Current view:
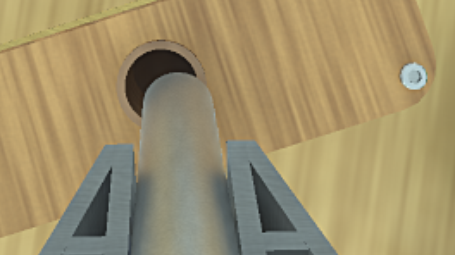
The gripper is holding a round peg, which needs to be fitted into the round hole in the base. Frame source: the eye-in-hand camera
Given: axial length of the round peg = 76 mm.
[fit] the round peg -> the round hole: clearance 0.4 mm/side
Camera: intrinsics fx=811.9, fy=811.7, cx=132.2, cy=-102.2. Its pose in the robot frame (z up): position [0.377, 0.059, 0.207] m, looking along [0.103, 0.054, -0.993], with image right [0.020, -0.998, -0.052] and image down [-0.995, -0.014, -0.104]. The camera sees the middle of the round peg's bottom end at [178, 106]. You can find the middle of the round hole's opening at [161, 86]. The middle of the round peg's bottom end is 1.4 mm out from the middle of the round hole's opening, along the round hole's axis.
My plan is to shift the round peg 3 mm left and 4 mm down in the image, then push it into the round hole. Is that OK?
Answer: No. That move goes the wrong way. Swing the round peg's tail end 11° up in the image, pivoting on its leading end. Shift the round peg 3 mm left and 4 mm up in the image. Then slide it straight in.
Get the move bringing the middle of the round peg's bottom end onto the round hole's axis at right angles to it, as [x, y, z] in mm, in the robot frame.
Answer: [3.5, 3.2, 0.0]
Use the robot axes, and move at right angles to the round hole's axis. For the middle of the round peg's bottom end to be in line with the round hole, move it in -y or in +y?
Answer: +y
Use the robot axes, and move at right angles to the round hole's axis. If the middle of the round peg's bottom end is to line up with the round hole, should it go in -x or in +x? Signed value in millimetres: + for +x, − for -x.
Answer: 4
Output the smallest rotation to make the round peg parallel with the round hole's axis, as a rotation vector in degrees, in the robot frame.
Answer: [-1, 11, 0]
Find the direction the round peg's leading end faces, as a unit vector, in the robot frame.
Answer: [0.19, 0.01, -0.98]
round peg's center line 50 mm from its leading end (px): [184, 242]
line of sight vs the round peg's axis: 19°
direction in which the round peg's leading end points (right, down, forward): [0.04, -0.09, 1.00]
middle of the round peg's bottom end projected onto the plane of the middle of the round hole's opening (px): [178, 105]
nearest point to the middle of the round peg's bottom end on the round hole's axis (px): [161, 87]
